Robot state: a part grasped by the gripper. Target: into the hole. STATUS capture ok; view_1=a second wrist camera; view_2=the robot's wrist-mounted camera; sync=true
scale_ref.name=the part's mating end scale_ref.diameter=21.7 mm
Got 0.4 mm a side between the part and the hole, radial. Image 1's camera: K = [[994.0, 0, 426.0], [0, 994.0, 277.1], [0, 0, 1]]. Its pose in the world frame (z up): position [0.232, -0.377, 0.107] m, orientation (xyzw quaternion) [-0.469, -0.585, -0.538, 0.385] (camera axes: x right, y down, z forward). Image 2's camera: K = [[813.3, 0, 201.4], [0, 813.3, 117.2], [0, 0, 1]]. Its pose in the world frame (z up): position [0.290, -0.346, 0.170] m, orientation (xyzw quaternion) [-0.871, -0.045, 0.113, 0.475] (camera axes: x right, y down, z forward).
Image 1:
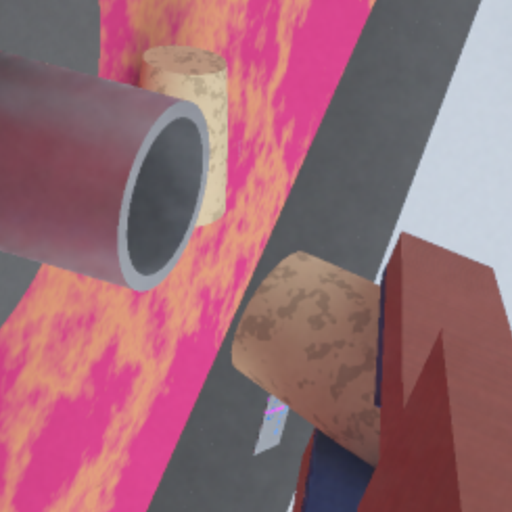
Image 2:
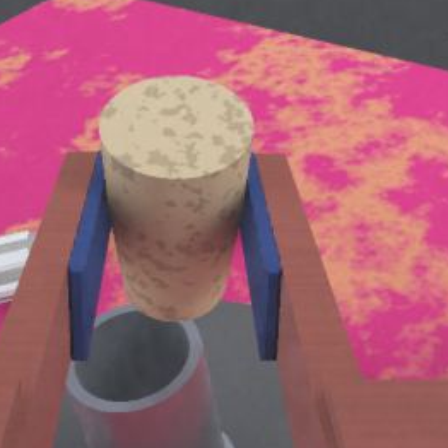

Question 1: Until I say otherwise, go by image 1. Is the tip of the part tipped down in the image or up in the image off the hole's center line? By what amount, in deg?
13° up
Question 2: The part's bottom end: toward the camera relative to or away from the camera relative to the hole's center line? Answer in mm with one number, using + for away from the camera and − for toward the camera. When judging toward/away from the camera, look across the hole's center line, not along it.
+3.0
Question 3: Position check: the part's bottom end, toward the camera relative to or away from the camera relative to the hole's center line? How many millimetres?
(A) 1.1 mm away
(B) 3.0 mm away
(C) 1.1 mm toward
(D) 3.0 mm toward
B
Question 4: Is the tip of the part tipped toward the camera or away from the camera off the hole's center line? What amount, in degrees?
6° away
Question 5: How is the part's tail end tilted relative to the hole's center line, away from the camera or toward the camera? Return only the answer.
Toward
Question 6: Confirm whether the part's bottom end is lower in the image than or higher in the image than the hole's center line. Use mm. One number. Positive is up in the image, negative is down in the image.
-11.1
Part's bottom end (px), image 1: (272, 311)
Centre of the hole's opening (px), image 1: (167, 197)
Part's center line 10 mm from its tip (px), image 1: (333, 345)
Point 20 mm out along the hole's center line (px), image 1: (304, 235)
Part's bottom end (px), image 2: (175, 278)
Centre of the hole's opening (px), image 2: (132, 353)
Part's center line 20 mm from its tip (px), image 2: (175, 201)
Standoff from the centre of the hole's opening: 17.9 mm
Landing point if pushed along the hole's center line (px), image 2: (191, 347)
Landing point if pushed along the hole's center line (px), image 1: (153, 276)
